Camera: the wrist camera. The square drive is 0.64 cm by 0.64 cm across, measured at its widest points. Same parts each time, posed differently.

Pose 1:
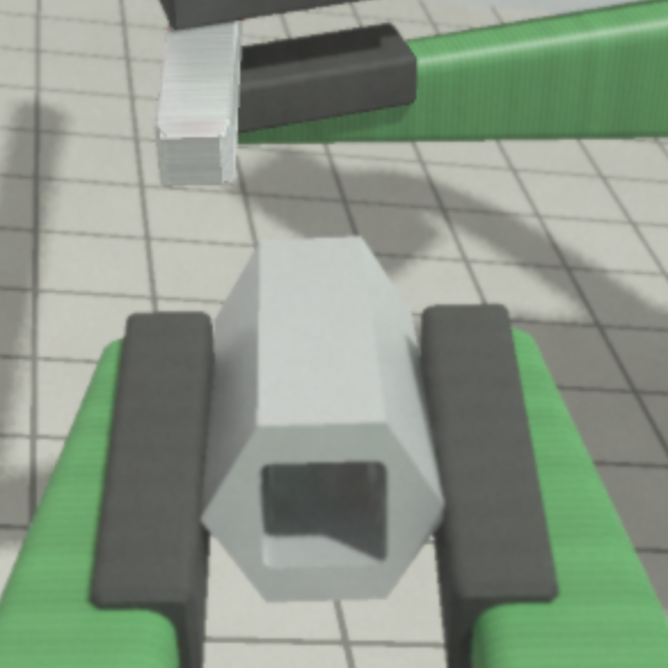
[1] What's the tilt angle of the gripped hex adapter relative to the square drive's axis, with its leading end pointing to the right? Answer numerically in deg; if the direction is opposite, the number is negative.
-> -0.1
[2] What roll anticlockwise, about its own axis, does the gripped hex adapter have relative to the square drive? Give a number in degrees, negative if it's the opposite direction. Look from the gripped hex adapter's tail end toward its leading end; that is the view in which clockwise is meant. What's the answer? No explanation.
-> 0.0
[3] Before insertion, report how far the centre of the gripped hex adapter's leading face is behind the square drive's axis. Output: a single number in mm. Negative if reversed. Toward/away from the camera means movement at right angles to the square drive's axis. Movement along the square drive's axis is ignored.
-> -4.7
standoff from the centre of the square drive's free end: 25.8 mm

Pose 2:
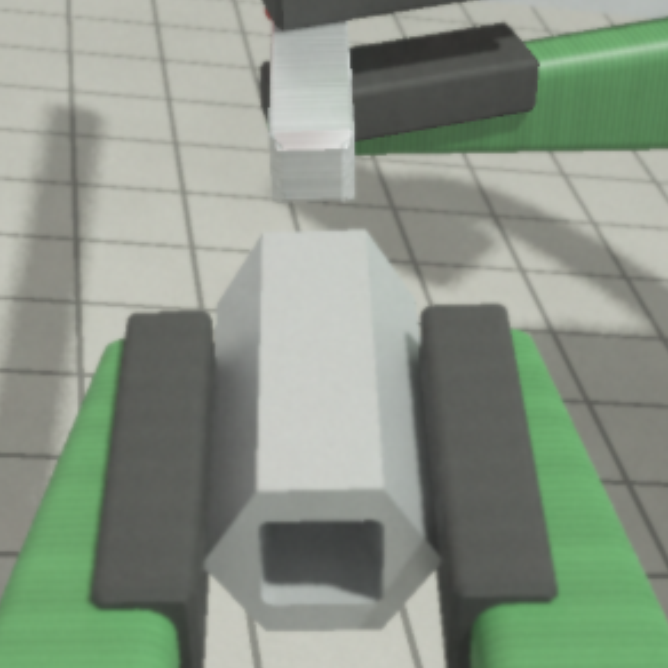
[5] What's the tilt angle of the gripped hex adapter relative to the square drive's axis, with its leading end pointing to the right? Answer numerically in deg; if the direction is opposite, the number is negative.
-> 0.0
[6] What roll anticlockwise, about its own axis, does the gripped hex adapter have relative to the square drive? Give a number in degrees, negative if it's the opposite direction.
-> 0.0
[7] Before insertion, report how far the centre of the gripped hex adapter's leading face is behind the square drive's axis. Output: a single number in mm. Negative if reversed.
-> 0.0
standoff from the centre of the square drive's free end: 15.0 mm

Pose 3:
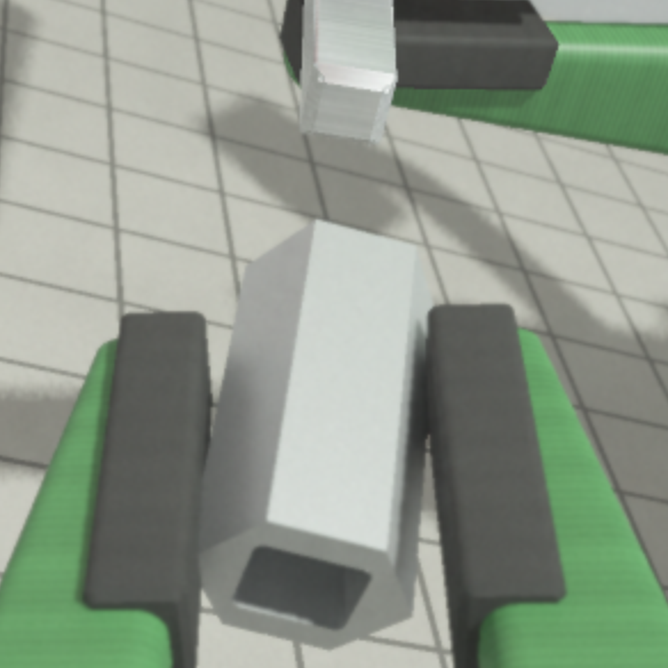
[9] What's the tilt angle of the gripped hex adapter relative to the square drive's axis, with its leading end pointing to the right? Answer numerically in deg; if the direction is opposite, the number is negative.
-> 5.8
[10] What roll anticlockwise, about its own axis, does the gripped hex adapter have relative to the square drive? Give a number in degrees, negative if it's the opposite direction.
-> -4.8
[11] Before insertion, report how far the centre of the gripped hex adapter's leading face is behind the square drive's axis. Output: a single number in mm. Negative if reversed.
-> 1.9
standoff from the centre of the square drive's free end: 18.4 mm

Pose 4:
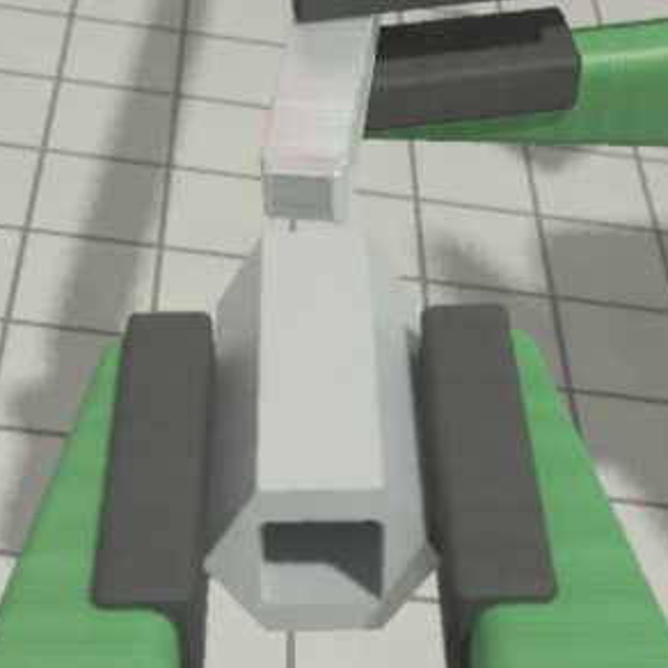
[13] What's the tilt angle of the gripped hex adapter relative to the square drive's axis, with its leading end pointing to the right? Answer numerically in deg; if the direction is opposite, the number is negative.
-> -6.8
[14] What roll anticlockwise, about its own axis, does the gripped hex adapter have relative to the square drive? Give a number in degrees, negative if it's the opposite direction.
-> 0.0
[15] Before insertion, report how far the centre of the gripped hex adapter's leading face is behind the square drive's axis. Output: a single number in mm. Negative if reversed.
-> -1.1
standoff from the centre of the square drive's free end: 10.6 mm

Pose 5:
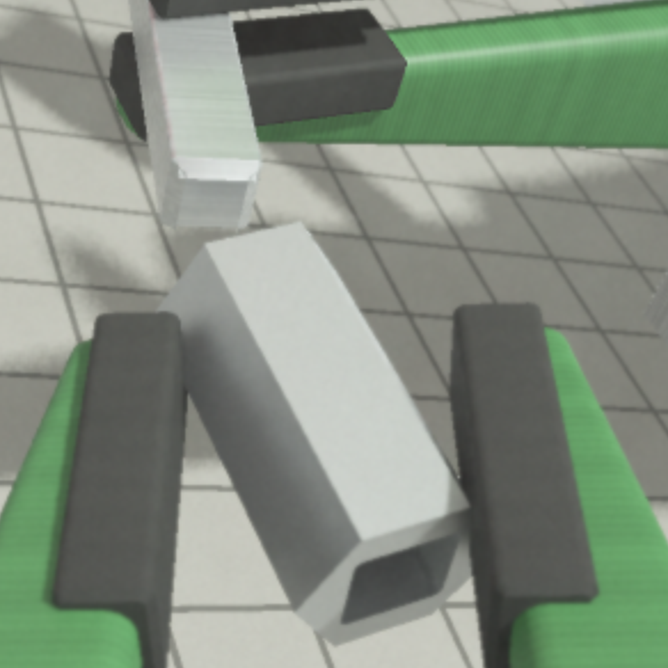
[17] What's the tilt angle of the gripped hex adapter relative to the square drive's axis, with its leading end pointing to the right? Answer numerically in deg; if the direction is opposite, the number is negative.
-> -14.0
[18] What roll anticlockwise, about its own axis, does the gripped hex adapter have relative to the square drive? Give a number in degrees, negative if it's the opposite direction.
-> 5.5
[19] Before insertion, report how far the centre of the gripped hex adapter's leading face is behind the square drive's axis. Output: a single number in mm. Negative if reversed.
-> 1.5
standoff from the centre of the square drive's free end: 7.2 mm
